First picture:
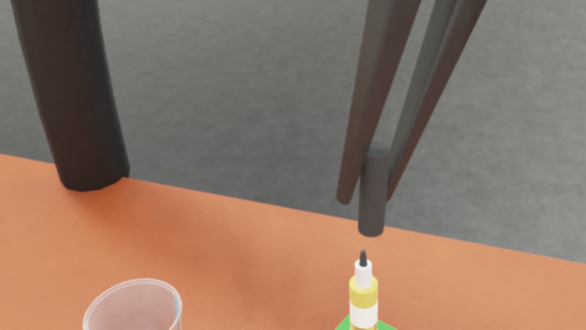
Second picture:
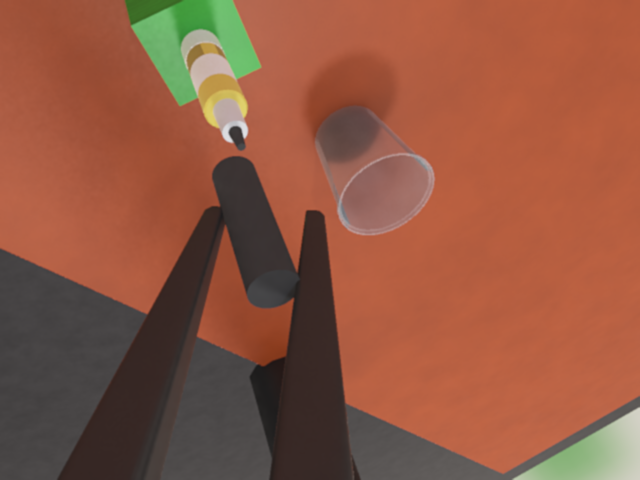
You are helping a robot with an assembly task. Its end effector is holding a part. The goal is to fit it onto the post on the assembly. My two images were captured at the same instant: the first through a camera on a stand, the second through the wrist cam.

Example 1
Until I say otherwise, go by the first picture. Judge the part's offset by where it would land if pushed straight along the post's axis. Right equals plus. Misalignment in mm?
4 mm
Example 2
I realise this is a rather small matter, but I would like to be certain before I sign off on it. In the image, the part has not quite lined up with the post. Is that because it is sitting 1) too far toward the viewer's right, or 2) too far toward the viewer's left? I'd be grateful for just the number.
1
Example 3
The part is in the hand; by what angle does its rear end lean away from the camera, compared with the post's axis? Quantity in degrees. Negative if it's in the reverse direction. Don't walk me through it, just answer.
-1
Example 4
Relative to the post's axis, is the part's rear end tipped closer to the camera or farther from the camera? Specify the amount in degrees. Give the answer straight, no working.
1° closer
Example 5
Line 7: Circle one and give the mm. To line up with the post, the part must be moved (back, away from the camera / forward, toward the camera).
Forward, toward the camera, 3 mm
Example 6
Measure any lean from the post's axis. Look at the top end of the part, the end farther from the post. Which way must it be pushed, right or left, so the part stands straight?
Left
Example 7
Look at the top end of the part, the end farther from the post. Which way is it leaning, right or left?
Right
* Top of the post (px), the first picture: (363, 251)
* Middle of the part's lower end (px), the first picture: (370, 229)
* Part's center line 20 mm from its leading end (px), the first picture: (372, 195)
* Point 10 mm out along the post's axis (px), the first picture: (363, 235)
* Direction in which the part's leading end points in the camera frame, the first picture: [0.03, 0.82, 0.57]
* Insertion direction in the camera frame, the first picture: [0.07, 0.83, 0.55]
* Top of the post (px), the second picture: (241, 147)
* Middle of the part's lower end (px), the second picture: (233, 174)
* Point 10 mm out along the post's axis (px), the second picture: (249, 167)
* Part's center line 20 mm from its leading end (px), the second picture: (249, 218)
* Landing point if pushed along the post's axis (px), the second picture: (225, 151)
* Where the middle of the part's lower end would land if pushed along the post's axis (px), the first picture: (370, 247)
